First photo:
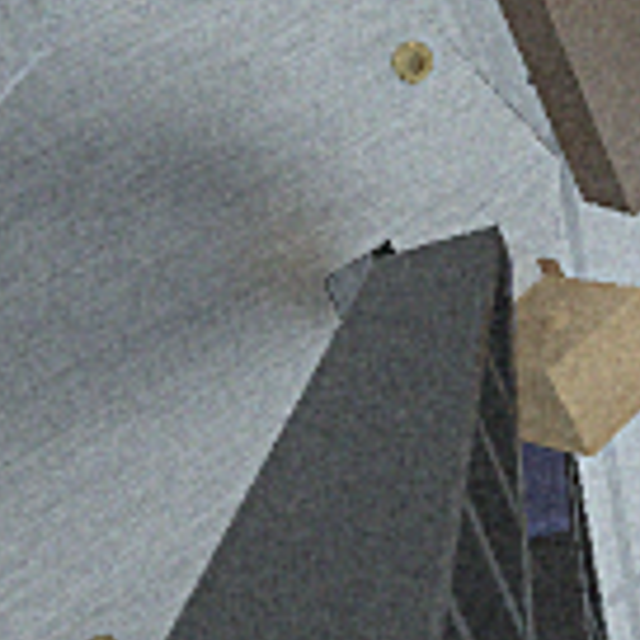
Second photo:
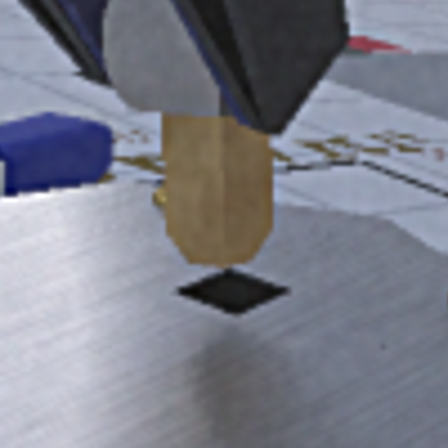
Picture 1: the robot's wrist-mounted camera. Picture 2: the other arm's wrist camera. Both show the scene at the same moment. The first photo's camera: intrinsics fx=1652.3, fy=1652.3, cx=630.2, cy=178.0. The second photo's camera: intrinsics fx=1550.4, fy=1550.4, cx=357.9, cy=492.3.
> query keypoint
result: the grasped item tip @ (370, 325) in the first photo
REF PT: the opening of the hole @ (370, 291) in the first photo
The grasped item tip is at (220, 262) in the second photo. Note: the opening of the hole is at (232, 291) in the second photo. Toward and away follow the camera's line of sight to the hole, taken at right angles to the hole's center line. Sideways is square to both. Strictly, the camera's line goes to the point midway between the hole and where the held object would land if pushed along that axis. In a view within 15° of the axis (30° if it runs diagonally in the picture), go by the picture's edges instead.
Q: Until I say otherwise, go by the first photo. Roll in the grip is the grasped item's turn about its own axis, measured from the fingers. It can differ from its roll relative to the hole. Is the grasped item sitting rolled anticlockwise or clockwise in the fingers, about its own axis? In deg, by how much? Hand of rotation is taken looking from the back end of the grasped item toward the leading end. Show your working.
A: Across its leading end, its midline runs from (361, 309) to (379, 341)
Square in the fingers, that would run from (361, 309) to (379, 342)
So it's rolled about 1° anticlockwise
Final answer: anticlockwise, 1°
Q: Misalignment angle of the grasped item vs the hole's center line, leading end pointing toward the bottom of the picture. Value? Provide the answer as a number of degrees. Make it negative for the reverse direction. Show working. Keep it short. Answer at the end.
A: Leading end at (370, 325)
30 mm back along its center line: (530, 355)
If it were straight, that would be at (517, 415)
The difference has a component of 58.3 px toward the top of the picture
At about 10.08 px/mm, that's 58.3 / 10.08 = 5.8 mm
Its back end leans asin(5.8 / 30) = 11° that way, so its leading end points toward the bottom of the picture
Final answer: 11
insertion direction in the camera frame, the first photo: [-0.61, -0.23, 0.76]
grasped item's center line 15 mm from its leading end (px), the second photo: (216, 114)
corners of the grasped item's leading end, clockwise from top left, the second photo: (188, 263), (217, 256), (251, 261), (223, 268)
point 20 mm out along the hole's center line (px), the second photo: (233, 107)
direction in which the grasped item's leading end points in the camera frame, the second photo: [0.00, 0.94, 0.33]
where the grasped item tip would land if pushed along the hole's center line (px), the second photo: (220, 303)
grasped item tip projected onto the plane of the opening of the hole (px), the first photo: (351, 313)
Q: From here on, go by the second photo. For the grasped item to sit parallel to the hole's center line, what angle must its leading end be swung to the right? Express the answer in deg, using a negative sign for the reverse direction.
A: -2
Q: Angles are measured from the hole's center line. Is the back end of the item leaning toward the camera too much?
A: No
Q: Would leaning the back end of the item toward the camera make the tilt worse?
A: No
